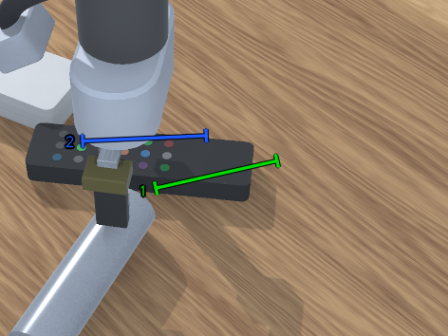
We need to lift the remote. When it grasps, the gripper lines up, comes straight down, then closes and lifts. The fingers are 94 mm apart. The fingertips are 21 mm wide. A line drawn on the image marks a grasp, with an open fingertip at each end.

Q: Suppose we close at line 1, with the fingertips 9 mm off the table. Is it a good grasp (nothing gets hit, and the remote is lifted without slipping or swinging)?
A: No
